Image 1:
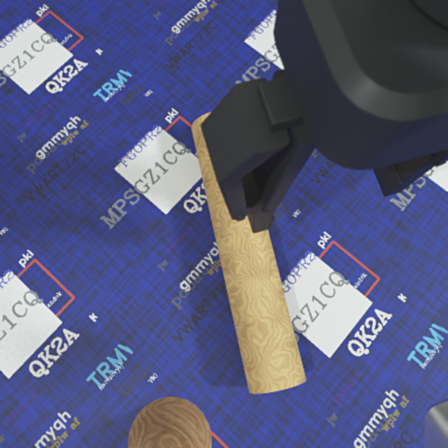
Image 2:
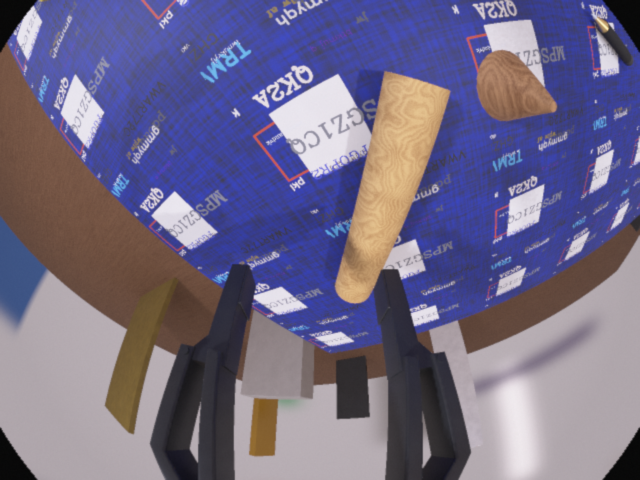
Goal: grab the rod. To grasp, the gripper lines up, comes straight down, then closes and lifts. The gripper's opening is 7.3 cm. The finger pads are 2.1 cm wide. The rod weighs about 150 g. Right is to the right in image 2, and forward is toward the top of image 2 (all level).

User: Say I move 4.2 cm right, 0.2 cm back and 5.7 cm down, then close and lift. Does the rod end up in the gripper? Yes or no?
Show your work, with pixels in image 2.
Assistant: Open fingertips: [324, 216] and [415, 221]
Their height above the table: 2.2 cm
Way in: clear.
The fingers overlap it by 1.8 cm from their tips.
Width at the pads: 3.9 cm
Once gripped, the pads press on it about 10° from head-on.
Weight: about 150 g
Center of mass: [379, 213], 0.4 cm horizontally from the middle of where it's gripped
The pads can hold that.
Answer: Yes
